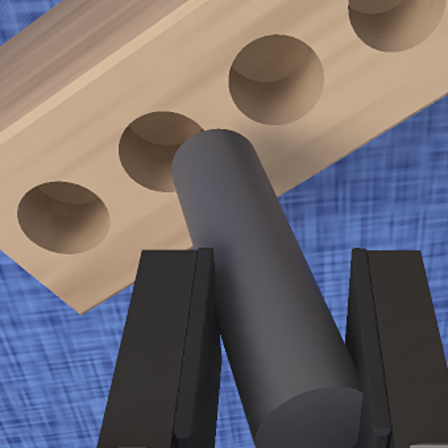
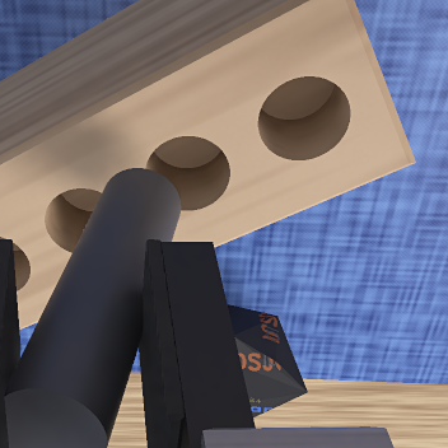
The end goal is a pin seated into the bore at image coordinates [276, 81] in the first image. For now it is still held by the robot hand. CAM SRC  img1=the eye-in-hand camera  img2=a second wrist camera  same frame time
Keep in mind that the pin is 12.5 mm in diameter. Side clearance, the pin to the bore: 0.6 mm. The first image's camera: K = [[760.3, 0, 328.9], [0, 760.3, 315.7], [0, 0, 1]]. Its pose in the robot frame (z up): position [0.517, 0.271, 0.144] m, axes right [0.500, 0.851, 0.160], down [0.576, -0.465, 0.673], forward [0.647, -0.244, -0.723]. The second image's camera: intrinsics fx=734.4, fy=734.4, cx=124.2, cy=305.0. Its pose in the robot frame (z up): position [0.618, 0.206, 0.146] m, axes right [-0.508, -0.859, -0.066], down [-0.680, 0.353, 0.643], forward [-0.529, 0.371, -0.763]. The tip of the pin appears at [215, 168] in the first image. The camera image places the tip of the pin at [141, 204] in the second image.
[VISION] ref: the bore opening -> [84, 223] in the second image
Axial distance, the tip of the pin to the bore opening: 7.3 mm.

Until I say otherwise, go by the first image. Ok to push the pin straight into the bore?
No. Swing the pin's rear end 9° left and 3° towards the camera, pivoting on its leading end. Shift the pin 11 mm right and 8 mm towards the camera. Then slide it straight in.
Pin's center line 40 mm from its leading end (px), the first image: [293, 371]
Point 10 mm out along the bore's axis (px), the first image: [284, 115]
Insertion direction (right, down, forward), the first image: [-0.16, -0.67, 0.72]
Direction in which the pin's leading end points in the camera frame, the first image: [-0.31, -0.67, 0.67]
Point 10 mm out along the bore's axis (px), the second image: [77, 257]
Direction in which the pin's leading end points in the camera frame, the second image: [0.22, -0.60, 0.77]
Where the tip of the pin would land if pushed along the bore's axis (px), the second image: [143, 180]
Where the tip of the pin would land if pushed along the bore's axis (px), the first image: [212, 142]
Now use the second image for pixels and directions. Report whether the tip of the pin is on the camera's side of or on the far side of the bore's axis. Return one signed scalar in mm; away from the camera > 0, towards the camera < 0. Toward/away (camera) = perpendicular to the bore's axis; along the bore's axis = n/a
-10
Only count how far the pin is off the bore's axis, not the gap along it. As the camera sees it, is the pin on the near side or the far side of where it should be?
the near side
